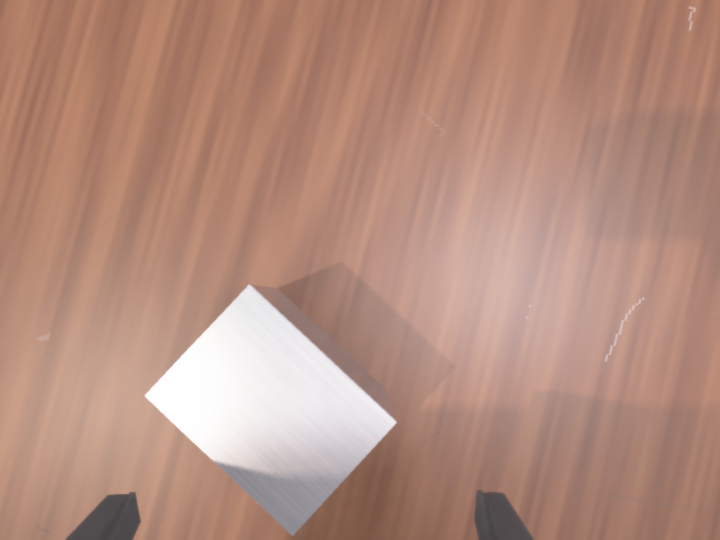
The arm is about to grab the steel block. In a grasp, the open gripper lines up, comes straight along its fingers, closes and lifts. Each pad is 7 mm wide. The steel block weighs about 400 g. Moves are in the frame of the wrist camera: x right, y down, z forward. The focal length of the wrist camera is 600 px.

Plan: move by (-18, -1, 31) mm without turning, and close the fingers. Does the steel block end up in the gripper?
No.
